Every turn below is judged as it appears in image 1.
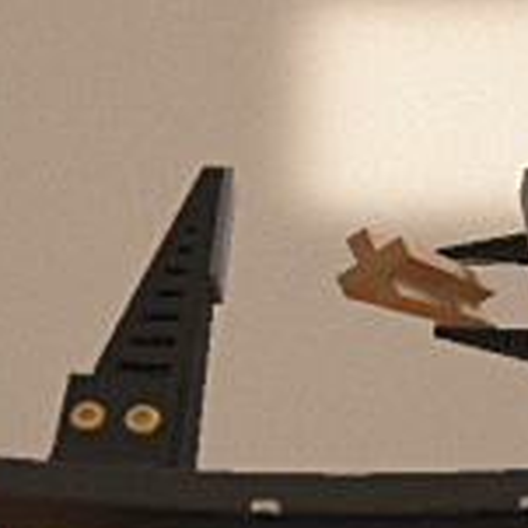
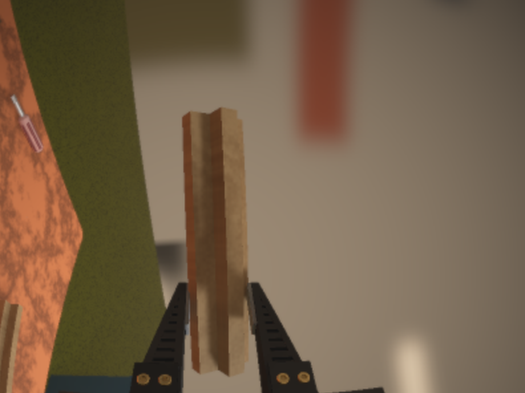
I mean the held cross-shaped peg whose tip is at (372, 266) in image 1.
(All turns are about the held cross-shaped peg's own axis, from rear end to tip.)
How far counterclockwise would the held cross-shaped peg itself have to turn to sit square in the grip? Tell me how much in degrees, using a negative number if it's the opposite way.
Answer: -29
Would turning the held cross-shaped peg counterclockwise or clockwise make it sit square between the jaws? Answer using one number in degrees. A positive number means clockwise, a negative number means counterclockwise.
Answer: 29
